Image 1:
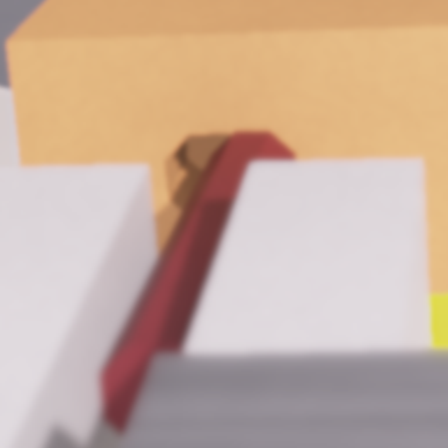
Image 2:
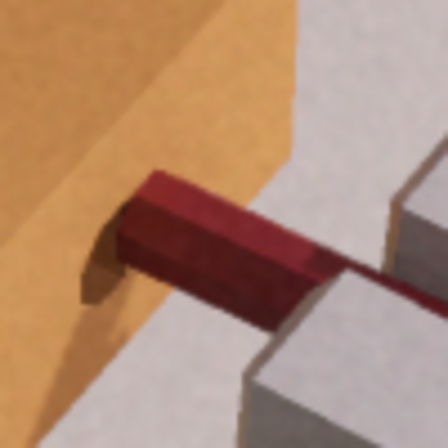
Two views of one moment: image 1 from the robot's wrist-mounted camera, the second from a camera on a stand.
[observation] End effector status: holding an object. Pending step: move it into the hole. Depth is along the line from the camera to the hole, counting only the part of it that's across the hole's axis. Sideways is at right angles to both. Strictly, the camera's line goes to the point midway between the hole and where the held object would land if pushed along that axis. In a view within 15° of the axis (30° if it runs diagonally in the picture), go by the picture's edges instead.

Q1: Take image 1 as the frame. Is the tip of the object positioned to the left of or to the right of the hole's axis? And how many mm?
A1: right, 2.7 mm
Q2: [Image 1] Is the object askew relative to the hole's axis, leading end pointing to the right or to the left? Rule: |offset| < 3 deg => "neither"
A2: neither
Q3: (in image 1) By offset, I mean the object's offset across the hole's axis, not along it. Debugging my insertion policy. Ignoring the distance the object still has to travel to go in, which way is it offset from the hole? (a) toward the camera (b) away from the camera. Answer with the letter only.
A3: a
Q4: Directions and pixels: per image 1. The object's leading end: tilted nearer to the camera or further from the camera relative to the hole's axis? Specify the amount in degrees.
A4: 0 deg
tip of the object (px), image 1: (254, 170)
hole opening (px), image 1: (212, 179)
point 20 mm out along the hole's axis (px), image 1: (155, 307)
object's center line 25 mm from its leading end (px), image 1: (183, 332)
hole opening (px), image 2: (113, 254)
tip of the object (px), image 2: (143, 216)
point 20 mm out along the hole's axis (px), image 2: (374, 378)
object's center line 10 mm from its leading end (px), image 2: (271, 277)
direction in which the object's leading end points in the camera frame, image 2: [-0.83, -0.44, 0.35]
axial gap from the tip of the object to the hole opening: 0.2 mm
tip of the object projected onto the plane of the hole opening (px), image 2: (141, 215)
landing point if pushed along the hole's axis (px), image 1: (254, 169)
